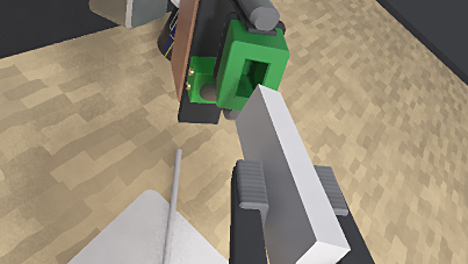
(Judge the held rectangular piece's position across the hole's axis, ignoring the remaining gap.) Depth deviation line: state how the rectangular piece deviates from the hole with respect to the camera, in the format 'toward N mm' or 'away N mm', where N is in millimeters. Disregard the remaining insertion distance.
toward 1.6 mm
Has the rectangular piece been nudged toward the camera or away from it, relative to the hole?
Toward it
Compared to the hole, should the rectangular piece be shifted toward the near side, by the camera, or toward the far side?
Toward the far side, 1.6 mm.
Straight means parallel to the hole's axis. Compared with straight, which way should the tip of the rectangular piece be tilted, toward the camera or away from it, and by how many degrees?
Away from the camera, 2°
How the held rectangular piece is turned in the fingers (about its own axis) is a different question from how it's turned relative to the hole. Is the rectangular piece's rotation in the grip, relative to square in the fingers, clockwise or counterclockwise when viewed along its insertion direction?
Clockwise
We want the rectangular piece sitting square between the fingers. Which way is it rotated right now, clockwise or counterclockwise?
Right now it's rotated clockwise, by 21°.
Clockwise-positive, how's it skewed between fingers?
+21°
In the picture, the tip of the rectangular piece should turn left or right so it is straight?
right
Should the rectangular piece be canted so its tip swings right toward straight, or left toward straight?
Right
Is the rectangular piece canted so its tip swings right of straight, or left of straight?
Left
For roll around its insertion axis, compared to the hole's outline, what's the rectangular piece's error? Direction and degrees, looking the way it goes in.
Clockwise 15°
